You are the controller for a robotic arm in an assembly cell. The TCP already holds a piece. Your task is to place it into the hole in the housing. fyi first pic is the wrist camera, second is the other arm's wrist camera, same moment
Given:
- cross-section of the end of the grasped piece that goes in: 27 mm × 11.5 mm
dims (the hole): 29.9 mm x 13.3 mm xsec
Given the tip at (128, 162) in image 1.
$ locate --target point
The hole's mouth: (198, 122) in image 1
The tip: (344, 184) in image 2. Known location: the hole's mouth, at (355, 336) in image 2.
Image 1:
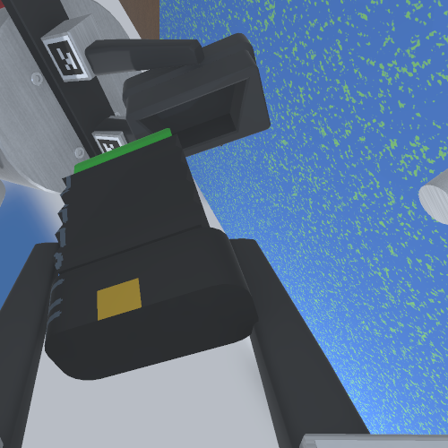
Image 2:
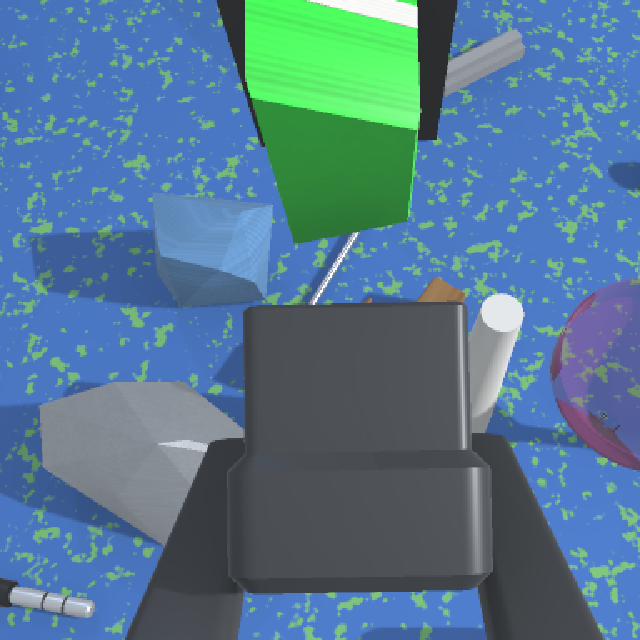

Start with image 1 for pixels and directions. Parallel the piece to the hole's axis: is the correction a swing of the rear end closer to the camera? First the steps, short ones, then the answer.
If it were straight, the piece would be seen about 32° from end-on
It's seen about 30° from end-on
Its rear end leans 32 - 30 = 2° closer to the camera, so its tip points farther from the camera
Answer: No
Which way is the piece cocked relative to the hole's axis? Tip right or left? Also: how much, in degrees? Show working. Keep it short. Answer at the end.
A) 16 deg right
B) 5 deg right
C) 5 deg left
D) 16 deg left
Tip at (128, 162)
50 mm back along its center line: (146, 306)
If it were straight, that would be at (122, 313)
The difference has a component of 25.1 px right
At about 5.6 px/mm, that's 25.1 / 5.6 = 4.5 mm
Its rear end leans asin(4.5 / 50) = 5° that way, so its tip points left
Answer: C
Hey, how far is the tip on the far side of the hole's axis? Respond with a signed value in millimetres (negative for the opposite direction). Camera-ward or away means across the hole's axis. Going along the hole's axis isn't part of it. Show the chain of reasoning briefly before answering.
Image 1: tip at (128, 162), hole at (198, 122)
Image 2: tip at (344, 184), hole at (355, 336)
Let g be the gap along the axis, d the offset away from image 1's camera, and s the offset to the right in image 1
s ≈ -19.8 mm
In image 1 it looks 5.4 mm out along the axis: 0.47 g + 0.87 d + 0.16 s = 5.4
In image 2 it looks 12.3 mm out along the axis: 0.99 g + 0.04 d - 0.15 s = 12.3
Solving: g = 9.2 mm, d = 4.9 mm
Answer: +4.9
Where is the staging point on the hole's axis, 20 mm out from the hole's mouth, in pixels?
(207, 161)
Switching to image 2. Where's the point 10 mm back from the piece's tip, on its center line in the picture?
(341, 70)
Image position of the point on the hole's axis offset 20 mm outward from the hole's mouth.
(352, 153)
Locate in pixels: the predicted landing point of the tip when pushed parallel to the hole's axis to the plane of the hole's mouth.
(346, 296)
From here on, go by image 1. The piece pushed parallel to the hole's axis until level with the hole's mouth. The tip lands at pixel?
(129, 145)
